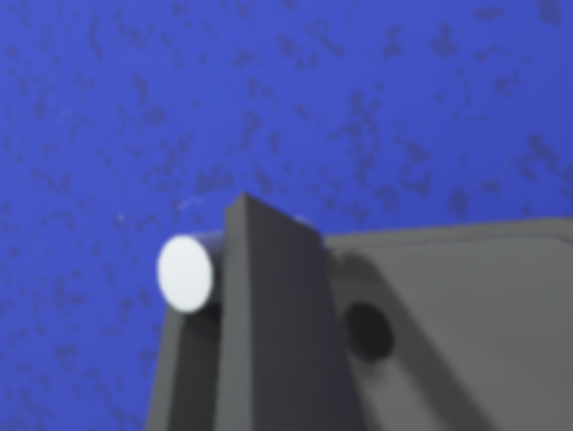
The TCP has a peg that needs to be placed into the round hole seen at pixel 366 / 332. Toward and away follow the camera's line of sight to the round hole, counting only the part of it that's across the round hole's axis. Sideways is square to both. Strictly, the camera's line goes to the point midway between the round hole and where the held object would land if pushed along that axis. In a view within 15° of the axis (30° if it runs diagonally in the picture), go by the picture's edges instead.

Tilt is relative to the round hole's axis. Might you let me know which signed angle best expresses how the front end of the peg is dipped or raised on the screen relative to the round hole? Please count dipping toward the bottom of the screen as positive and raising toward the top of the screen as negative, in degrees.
+6°

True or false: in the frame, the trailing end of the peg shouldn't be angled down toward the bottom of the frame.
False

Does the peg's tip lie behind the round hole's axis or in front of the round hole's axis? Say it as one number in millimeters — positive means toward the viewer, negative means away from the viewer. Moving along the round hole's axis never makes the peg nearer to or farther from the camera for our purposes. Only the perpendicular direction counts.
-3

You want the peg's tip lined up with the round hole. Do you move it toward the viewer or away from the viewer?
Toward

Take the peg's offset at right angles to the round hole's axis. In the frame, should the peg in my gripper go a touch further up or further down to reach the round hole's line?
down

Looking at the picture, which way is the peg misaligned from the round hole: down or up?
Up
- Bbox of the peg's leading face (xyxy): [279, 218, 326, 276]
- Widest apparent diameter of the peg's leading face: 58 px
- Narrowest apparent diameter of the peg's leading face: 46 px
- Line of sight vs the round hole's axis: 34°
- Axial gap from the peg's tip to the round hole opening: 1 mm
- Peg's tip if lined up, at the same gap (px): [364, 334]
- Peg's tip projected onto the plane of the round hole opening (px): [304, 246]
